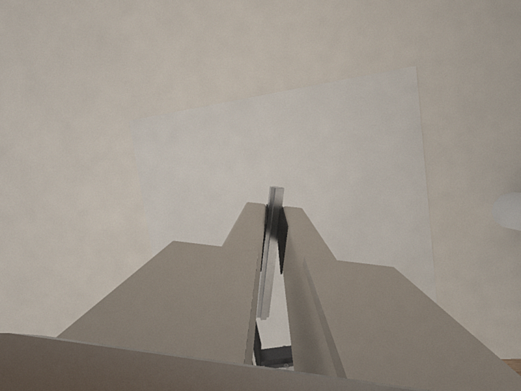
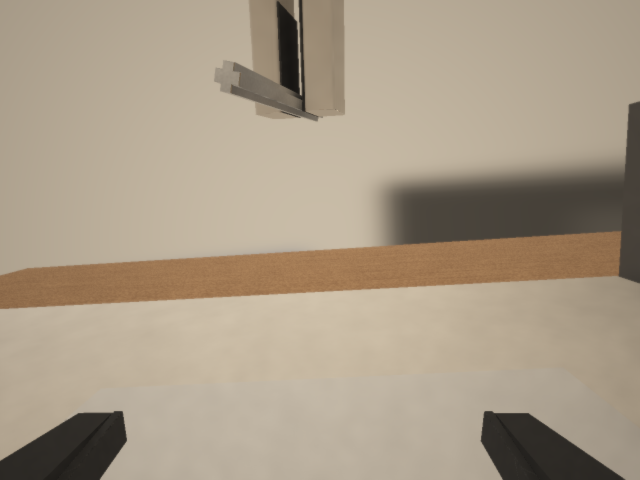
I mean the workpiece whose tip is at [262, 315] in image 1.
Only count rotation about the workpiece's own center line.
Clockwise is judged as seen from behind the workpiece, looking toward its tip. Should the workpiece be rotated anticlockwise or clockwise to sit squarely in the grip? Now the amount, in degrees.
13.5 deg clockwise
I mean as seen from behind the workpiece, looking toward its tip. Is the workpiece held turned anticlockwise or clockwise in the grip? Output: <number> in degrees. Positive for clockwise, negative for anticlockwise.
-13.5
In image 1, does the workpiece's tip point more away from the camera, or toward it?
Away
